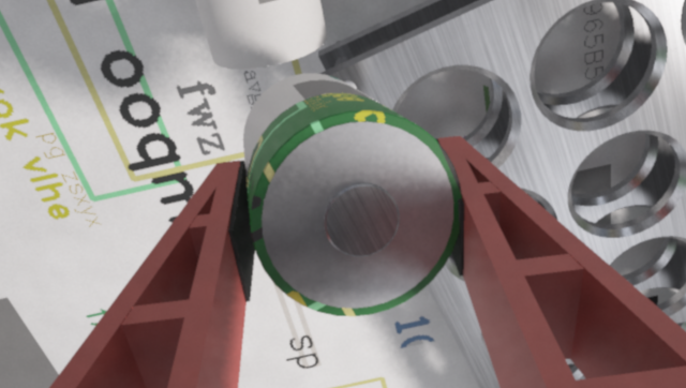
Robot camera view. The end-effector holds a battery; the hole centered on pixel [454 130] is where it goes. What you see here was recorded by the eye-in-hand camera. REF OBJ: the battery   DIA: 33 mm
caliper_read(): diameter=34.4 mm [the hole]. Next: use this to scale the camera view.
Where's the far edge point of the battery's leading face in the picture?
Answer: x=333, y=200

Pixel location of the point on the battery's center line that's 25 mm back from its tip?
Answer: x=326, y=164

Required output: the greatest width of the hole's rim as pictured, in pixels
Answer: 123

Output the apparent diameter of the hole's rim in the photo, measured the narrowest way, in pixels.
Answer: 106

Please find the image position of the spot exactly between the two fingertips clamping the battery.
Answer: x=343, y=182

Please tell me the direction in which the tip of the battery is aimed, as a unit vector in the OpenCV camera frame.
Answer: [-0.21, -0.25, 0.94]

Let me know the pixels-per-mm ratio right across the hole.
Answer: 3.6

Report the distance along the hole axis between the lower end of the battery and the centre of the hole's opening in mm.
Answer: 17.5 mm

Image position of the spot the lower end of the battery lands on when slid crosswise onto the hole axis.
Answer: x=469, y=159

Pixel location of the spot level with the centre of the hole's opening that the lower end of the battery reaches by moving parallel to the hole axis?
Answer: x=310, y=112

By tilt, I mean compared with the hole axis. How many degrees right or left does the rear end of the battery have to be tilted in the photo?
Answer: 10.6° left.

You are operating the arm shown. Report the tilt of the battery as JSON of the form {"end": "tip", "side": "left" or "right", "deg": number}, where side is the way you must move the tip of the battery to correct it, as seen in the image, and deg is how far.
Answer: {"end": "tip", "side": "right", "deg": 10.6}

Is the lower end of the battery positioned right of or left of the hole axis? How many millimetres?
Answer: 37.0 mm left

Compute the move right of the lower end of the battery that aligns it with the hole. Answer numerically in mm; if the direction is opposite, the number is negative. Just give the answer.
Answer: 37.0

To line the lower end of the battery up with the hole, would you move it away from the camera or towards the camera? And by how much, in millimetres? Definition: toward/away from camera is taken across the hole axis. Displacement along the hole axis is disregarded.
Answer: 17.2 mm away

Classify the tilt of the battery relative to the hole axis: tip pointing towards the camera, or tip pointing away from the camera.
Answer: Away

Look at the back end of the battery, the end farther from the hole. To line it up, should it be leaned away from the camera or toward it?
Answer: Away
